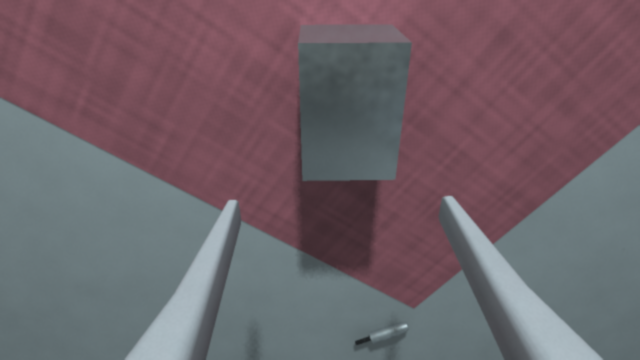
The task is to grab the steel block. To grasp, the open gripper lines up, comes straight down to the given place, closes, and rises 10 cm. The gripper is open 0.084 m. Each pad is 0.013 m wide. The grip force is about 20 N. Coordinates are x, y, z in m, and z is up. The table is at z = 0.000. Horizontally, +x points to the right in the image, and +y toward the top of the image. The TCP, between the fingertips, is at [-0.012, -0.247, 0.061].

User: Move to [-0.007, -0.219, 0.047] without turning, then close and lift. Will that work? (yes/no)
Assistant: no

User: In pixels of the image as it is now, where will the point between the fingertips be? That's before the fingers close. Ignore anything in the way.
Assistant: [351, 135]
